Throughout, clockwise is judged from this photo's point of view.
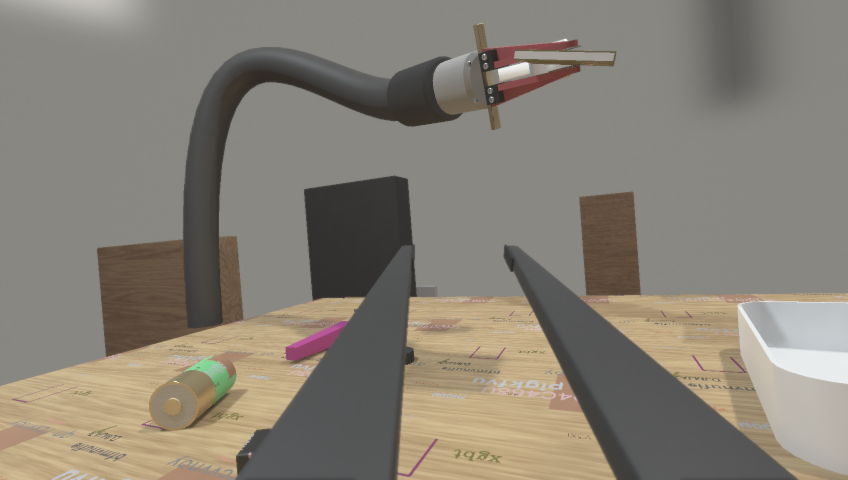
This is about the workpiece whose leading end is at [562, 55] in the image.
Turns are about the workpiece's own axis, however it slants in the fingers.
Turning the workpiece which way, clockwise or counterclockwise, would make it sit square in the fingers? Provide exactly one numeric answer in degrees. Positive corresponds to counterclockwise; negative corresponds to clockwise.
+16
